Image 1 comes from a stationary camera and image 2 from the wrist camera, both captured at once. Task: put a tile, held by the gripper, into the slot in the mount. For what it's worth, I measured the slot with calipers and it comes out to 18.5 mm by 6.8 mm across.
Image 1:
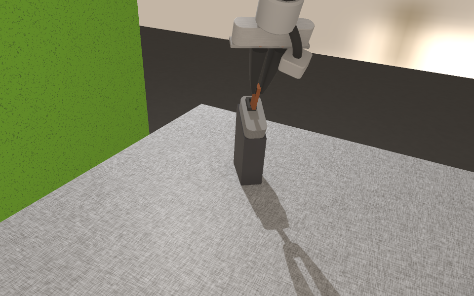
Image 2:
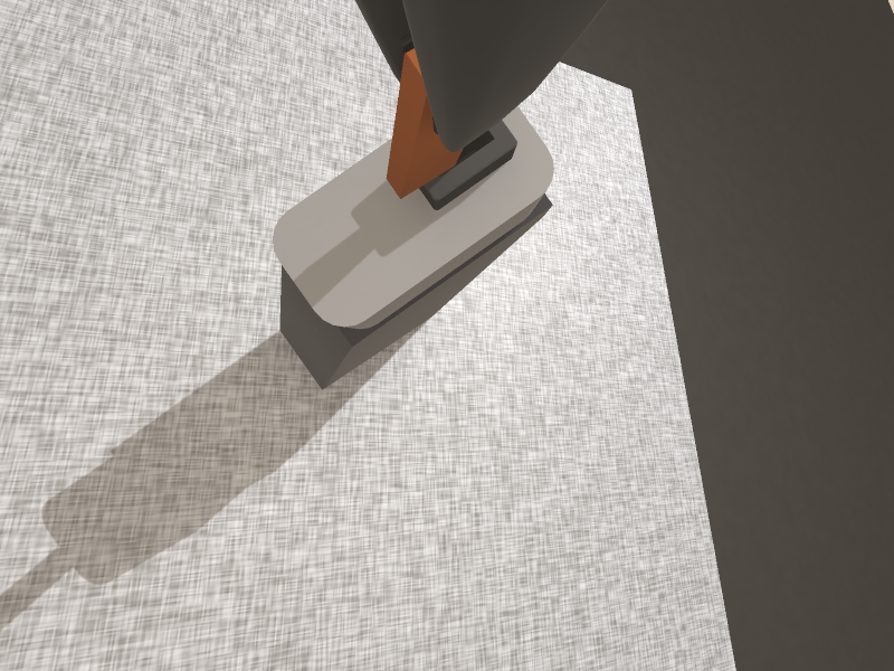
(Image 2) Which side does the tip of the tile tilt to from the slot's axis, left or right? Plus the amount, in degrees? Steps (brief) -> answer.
Tip at (421, 172)
10 mm back along its center line: (427, 154)
If it were straight, that would be at (419, 155)
The difference has a component of 7.8 px right
At about 4.11 px/mm, that's 7.8 / 4.11 = 1.9 mm
Its rear end leans asin(1.9 / 10) = 11° that way, so its tip points left
So: Left, 11 degrees
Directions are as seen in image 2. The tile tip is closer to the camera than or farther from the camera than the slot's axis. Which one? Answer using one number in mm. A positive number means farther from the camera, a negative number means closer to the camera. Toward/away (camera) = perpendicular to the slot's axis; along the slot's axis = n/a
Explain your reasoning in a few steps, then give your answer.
Image 2: tip at (421, 172), slot at (460, 147)
Image 1: tip at (252, 106), slot at (251, 102)
Let g be the gap along the axis, d the offset away from image 2's camera, and s the offset to the right in image 2
s ≈ -10.5 mm
In image 2 it looks -7.0 mm out along the axis: 0.43 g + 0.9 d + 0.09 s = -7.0
In image 1 it looks -7.4 mm out along the axis: 0.69 g + 0.2 d + 0.69 s = -7.4
Solving: g = 2.0 mm, d = -7.7 mm
So: -7.7
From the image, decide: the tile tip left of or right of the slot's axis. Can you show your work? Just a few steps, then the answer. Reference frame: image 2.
Tip at (421, 172), slot at (460, 147)
Gap along the axis ≈ 2.0 mm
Pushed straight in, it lands at (421, 175)
Its miss has a component of 38.6 px left
Scale that way ≈ 3.67 px/mm
Offset = 38.6 / 3.67 = 10.5 mm
So: Left
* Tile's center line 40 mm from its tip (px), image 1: (257, 88)
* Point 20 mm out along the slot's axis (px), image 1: (253, 94)
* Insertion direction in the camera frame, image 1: [-0.12, 0.56, 0.82]
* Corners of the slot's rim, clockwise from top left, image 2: (425, 157), (480, 118), (494, 138), (439, 177)
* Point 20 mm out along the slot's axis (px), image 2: (464, 106)
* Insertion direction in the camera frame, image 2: [-0.02, 0.01, 1.00]
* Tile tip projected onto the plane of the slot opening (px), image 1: (252, 107)
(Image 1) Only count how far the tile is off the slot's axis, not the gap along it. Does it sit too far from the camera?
No.
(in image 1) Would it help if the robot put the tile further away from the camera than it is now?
Yes
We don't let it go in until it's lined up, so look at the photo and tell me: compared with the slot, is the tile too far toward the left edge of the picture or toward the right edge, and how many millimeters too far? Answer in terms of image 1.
Toward the right edge, 4.5 mm
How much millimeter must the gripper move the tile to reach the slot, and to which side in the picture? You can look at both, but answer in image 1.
4.5 mm to the left
